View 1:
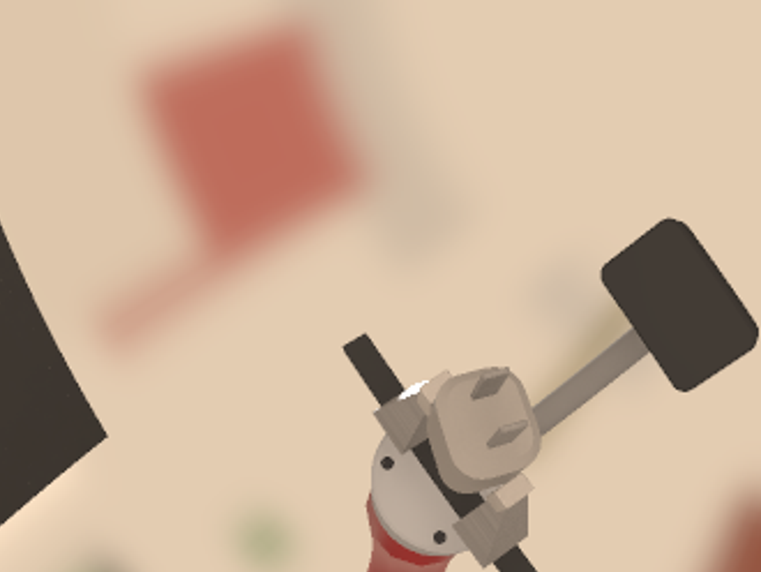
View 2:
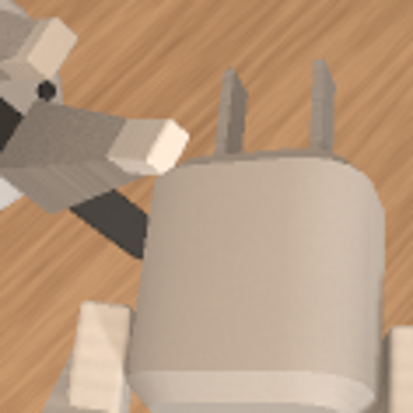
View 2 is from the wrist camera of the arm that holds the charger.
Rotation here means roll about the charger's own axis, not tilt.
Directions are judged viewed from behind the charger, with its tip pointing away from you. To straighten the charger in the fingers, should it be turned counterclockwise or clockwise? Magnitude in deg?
18 degrees clockwise
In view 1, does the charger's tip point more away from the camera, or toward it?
Toward
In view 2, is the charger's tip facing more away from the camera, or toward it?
Away
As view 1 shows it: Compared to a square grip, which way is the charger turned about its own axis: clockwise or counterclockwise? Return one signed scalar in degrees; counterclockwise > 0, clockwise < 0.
-18
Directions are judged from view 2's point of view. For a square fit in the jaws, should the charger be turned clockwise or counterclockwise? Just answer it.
Clockwise
